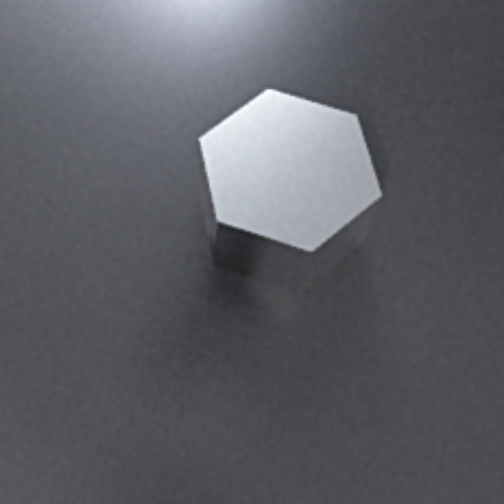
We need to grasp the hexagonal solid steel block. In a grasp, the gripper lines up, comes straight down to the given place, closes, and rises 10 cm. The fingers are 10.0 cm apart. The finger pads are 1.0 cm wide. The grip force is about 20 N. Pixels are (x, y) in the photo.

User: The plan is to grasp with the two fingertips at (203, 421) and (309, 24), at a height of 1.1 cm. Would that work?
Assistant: Yes.
